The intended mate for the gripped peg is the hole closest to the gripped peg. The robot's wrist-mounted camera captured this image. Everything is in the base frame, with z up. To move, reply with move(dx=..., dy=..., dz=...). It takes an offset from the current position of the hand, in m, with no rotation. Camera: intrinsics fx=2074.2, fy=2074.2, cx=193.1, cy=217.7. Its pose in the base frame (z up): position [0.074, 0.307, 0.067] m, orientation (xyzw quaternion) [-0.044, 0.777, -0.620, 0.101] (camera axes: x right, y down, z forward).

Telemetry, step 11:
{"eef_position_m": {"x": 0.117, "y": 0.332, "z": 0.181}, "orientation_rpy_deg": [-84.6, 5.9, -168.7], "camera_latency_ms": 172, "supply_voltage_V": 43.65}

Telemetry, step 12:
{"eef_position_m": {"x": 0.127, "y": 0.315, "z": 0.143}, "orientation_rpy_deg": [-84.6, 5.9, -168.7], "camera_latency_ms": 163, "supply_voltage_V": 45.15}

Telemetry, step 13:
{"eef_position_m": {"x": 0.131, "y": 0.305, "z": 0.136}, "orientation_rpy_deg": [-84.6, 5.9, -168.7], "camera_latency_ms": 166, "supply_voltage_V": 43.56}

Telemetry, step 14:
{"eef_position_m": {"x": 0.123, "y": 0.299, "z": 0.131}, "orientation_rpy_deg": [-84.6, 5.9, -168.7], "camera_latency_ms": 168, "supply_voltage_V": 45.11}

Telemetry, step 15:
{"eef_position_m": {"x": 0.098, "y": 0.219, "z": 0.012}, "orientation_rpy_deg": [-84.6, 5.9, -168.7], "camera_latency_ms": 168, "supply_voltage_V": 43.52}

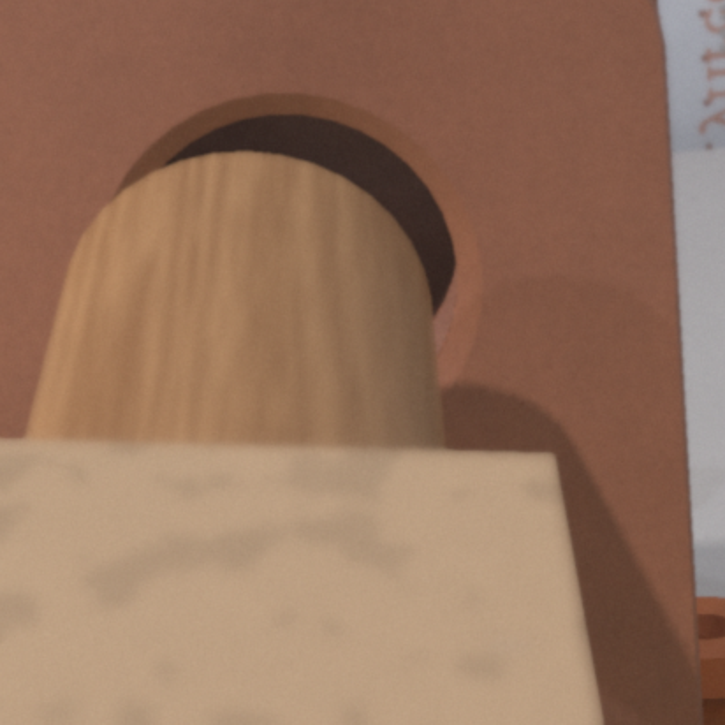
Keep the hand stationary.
move(dx=0.000, dy=0.000, dz=0.000)

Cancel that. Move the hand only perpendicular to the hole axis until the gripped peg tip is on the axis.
move(dx=-0.001, dy=0.000, dz=-0.003)

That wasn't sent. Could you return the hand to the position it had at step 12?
move(dx=0.029, dy=0.096, dz=0.131)
